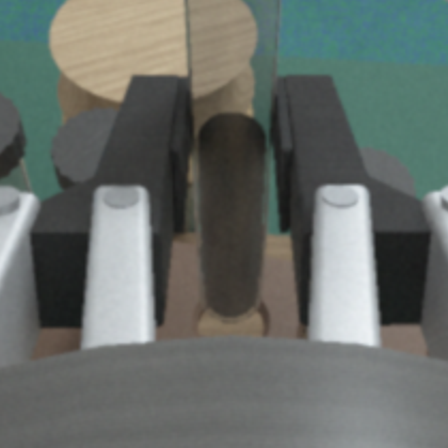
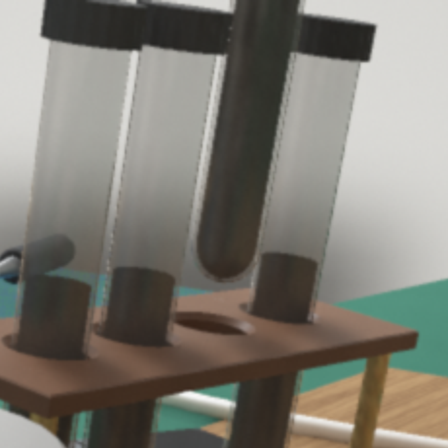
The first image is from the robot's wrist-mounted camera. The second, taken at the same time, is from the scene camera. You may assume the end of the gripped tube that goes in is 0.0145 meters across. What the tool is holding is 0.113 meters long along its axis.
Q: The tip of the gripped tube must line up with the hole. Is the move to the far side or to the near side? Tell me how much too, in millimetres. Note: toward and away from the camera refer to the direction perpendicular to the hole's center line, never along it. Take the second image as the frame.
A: 0 mm
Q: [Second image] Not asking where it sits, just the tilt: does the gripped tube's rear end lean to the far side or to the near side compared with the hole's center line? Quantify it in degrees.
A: far side, 0.1 deg
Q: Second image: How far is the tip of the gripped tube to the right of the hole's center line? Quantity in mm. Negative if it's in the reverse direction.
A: 0
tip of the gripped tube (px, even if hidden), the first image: [230, 305]
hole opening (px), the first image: [231, 321]
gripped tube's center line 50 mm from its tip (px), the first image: [231, 179]
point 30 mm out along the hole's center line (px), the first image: [231, 256]
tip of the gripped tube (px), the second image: [220, 281]
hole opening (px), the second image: [211, 323]
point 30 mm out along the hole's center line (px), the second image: [235, 179]
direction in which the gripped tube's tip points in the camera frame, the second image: [-0.13, 0.94, 0.32]
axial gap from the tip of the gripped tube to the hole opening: 9 mm
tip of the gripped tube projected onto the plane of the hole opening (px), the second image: [213, 323]
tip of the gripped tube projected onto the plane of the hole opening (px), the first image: [230, 323]
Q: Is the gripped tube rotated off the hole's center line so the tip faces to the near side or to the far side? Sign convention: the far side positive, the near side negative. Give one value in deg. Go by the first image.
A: 0.0
